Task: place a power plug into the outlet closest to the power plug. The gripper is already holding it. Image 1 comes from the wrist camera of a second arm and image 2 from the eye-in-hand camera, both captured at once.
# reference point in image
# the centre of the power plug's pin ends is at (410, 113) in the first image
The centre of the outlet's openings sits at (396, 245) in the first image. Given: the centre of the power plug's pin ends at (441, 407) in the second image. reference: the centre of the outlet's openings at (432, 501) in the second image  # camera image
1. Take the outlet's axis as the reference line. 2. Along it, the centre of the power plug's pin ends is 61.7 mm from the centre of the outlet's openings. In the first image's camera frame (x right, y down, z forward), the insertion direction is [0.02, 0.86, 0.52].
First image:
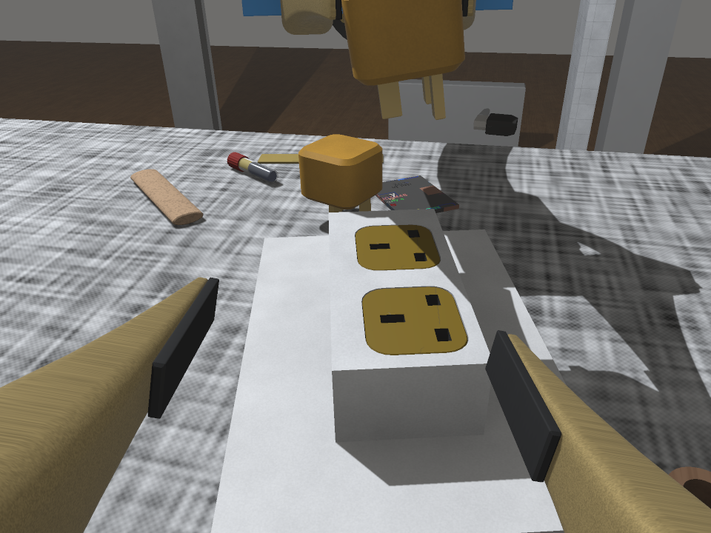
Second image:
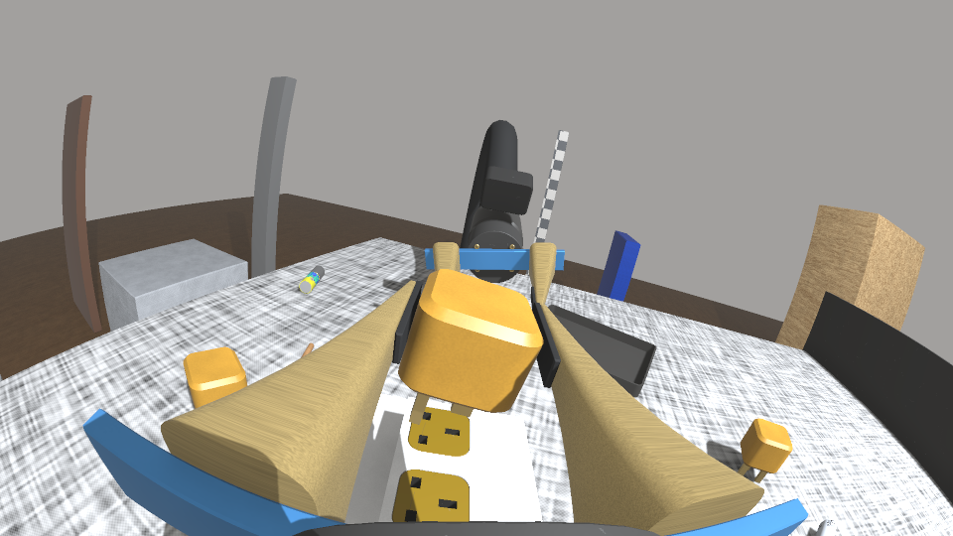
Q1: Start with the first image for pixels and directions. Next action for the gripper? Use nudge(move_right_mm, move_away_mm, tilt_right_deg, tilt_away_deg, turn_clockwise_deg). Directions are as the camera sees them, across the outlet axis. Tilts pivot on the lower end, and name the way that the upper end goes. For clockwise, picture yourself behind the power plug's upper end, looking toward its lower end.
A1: nudge(-4.6, 2.3, 8, 1, 0)
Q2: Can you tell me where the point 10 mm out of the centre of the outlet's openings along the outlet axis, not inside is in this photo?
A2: (396, 226)
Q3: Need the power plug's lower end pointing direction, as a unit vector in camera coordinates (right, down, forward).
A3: [0.16, 0.84, 0.51]
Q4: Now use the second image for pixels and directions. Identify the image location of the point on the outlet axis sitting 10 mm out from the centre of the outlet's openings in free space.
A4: (435, 490)
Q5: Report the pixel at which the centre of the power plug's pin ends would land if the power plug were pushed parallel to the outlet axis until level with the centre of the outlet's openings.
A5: (424, 496)
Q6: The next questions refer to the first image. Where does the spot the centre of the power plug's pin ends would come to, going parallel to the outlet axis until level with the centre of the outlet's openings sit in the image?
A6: (406, 248)
